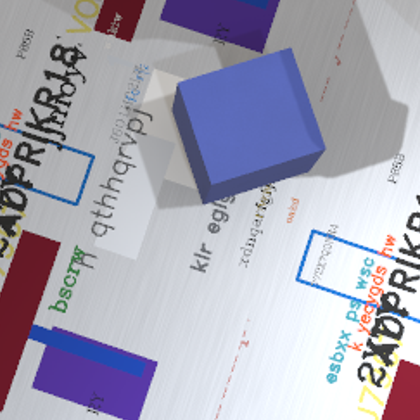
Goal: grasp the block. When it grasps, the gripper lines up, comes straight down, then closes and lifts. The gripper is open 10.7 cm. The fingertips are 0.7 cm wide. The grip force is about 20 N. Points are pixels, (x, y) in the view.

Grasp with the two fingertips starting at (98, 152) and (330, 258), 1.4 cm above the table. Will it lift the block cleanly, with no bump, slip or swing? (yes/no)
no
